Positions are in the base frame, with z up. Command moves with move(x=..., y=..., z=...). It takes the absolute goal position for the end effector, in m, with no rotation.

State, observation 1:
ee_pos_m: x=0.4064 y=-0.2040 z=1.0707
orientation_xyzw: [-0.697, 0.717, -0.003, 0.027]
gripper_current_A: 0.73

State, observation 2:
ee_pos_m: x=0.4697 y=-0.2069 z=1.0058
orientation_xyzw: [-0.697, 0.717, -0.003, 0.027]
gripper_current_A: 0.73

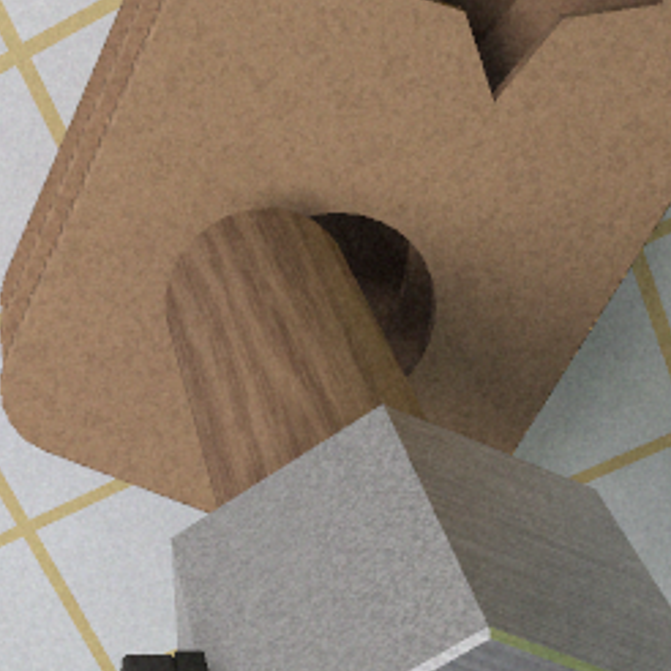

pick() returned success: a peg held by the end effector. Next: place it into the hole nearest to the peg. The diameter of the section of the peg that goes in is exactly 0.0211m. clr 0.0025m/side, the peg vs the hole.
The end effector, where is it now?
x=0.4697 y=-0.2069 z=1.0058

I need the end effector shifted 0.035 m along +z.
move(x=0.4697, y=-0.2069, z=1.0408)

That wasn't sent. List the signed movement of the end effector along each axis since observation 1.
x=0.0633 y=-0.0029 z=-0.0649
